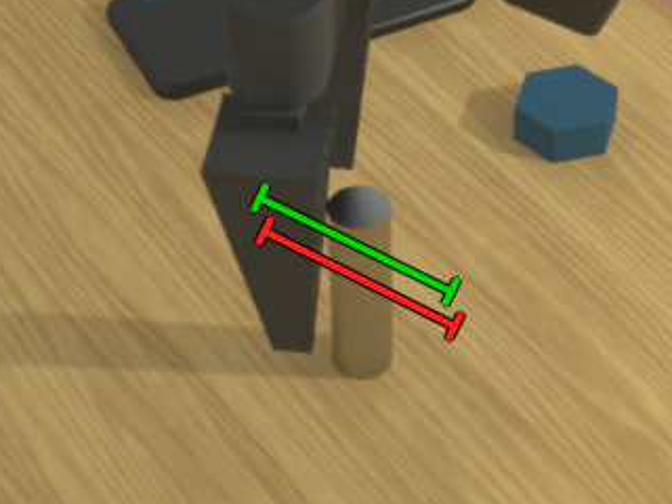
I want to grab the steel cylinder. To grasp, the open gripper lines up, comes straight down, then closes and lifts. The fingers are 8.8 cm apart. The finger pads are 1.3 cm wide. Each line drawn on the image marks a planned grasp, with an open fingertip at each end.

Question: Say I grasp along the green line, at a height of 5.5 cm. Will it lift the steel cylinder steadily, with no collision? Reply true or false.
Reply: true
